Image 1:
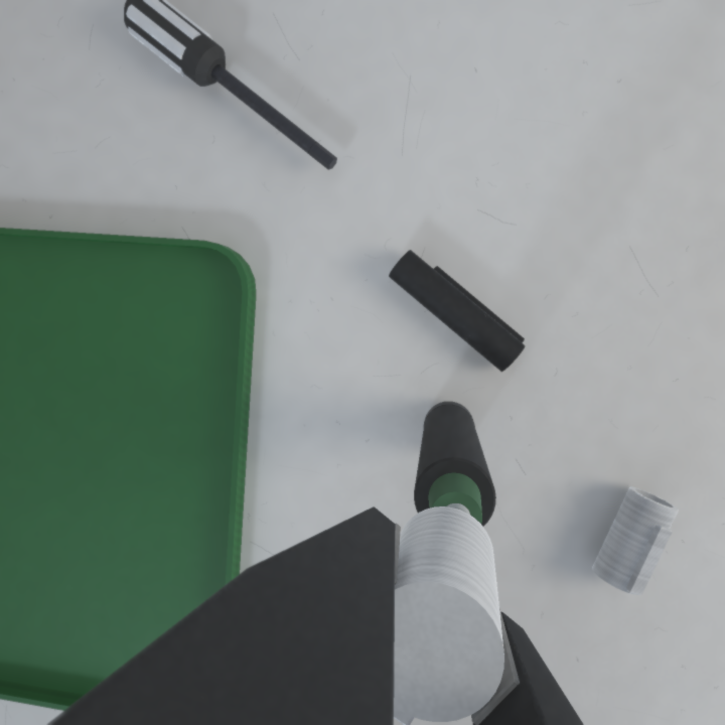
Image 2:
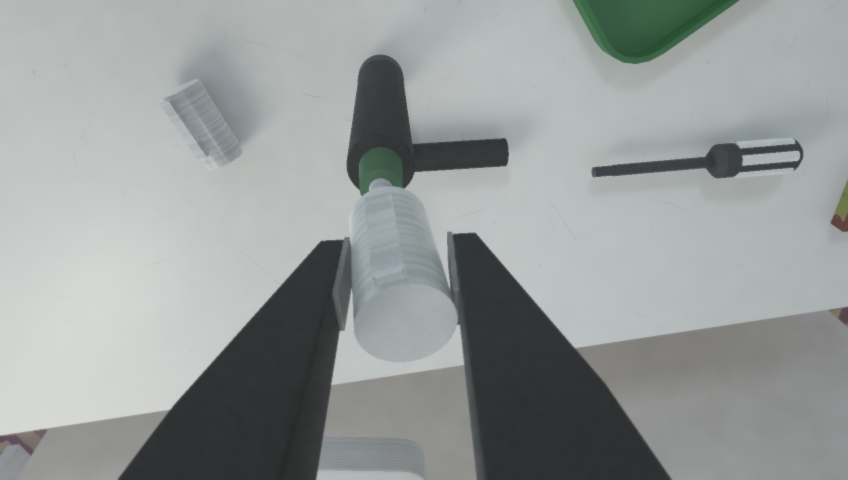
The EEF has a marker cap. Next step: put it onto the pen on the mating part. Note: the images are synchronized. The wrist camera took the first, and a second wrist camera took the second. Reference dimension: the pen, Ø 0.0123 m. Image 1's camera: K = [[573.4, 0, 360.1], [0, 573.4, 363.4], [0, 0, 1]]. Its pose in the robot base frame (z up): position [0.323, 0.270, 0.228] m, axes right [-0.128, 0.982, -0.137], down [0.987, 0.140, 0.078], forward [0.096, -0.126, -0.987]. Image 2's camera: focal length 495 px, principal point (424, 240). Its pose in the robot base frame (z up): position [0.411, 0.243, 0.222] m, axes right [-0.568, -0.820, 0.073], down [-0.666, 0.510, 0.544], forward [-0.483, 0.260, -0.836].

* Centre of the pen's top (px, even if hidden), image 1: (457, 532)
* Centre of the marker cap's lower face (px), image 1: (444, 553)
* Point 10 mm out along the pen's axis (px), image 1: (458, 552)
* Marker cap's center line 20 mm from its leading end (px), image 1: (438, 601)
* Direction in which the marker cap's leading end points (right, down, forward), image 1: [0.19, -0.03, 0.98]
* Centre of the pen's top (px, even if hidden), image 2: (380, 205)
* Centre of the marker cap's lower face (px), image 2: (388, 220)
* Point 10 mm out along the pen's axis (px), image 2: (380, 226)
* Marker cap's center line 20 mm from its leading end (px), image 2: (397, 273)
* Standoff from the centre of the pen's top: 10.4 mm
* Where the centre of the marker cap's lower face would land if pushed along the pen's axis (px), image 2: (387, 198)
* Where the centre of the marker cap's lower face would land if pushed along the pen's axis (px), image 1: (444, 532)

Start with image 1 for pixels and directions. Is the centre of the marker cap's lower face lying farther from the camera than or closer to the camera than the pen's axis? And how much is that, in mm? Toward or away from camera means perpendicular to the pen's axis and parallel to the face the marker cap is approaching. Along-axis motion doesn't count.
0.0 mm

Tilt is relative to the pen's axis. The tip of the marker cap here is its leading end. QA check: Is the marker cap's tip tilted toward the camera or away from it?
The tip is tilted 3° away from the camera.

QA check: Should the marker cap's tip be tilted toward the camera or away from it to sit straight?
The tip should be tilted 3° toward the camera.

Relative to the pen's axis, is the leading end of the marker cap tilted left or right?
Right

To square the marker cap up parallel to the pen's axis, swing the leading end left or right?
Left

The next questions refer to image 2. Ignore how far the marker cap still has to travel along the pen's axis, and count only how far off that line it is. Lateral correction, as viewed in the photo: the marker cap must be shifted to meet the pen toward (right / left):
Left

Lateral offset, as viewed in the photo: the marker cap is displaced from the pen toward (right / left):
Right
